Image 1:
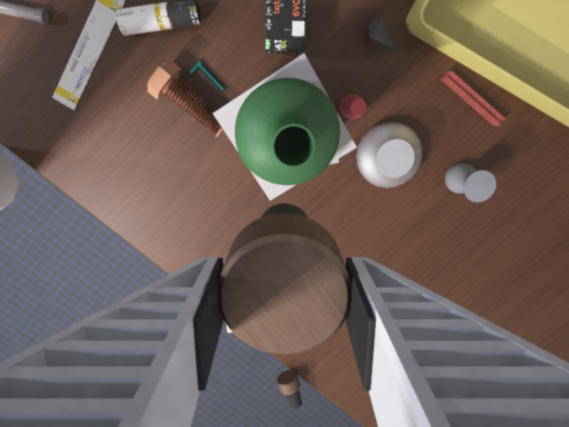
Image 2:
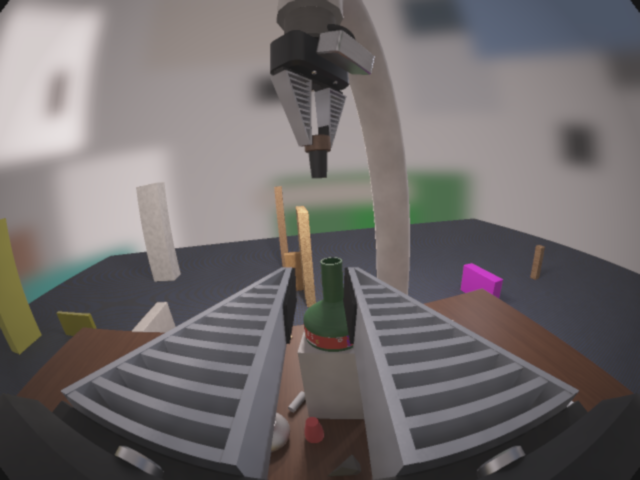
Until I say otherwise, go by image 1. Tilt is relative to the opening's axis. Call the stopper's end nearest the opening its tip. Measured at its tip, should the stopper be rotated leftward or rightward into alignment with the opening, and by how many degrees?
Leftward, 2°

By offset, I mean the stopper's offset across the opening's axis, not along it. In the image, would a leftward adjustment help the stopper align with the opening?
No

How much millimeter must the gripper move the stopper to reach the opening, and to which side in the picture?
7.5 mm to the right

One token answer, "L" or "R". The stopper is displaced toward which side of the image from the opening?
L

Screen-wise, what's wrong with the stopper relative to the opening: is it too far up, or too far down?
It's too far down on the screen.

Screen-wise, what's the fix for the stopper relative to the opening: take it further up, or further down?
Take it further up on the screen.

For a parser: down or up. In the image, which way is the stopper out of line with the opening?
down
